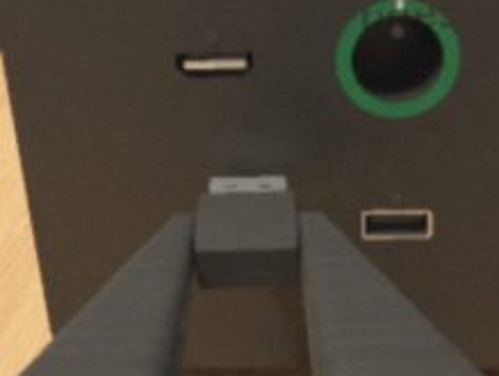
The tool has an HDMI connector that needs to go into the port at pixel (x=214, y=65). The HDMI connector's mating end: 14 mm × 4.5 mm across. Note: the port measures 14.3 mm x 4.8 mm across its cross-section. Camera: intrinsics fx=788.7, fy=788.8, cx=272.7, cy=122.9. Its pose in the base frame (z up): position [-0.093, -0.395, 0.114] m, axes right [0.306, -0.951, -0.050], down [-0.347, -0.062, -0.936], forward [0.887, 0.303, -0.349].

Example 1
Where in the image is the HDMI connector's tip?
(248, 187)

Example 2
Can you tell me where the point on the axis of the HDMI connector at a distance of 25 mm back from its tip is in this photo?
(247, 253)

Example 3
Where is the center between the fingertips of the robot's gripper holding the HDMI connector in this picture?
(247, 225)

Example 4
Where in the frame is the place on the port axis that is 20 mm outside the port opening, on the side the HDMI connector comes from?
(197, 100)

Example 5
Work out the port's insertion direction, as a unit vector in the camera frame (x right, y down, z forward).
[0.07, -0.35, 0.93]

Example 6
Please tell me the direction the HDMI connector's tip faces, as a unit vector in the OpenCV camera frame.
[-0.03, -0.35, 0.94]

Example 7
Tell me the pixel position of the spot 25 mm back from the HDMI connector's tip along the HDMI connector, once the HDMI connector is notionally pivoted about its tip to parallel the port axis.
(233, 254)

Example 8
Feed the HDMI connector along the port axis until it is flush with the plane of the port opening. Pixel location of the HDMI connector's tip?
(249, 181)

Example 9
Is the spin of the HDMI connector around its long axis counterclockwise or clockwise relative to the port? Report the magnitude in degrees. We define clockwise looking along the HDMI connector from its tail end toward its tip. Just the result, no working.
Clockwise, 2 deg

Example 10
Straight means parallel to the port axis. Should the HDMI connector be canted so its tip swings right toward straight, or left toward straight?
Right

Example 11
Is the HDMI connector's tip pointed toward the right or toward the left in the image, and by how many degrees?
Toward the left, 5°

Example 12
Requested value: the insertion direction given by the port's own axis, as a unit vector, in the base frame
[0.97, 0.24, 0.00]

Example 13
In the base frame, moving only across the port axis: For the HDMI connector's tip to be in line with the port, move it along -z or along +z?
+z

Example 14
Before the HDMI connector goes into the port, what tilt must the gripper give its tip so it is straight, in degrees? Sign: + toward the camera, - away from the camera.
+2°

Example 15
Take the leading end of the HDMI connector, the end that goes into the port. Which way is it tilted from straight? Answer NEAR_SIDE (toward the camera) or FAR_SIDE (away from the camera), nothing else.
FAR_SIDE

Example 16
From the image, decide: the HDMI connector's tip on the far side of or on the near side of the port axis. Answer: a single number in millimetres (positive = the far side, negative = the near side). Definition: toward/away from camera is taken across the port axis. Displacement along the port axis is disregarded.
20.2

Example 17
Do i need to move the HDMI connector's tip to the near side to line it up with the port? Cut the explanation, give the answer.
Yes

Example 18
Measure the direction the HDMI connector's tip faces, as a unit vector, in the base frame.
[0.94, 0.33, 0.00]

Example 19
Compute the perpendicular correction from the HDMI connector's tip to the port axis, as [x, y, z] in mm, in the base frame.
[-1.2, 4.9, 23.6]
